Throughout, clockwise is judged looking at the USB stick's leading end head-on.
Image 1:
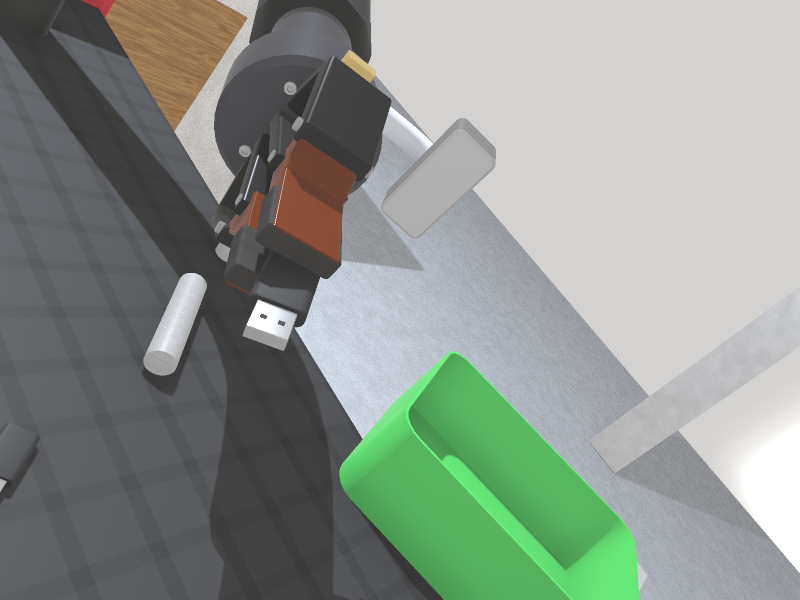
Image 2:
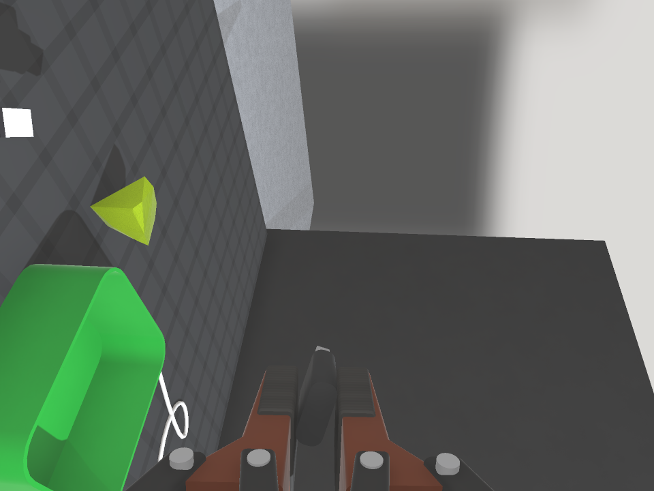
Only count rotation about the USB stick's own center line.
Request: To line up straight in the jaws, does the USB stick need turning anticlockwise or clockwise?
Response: Clockwise
